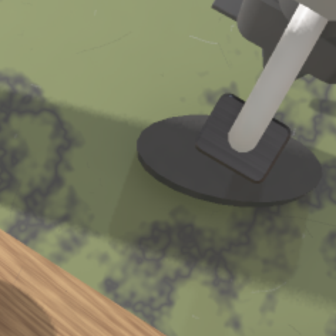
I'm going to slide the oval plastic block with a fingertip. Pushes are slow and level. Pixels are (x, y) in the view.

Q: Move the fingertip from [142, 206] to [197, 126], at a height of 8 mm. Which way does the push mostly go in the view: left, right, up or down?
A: up

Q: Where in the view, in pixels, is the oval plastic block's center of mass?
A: [227, 161]

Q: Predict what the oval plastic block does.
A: It slides, and turns clockwise by about 35° (seen from above).
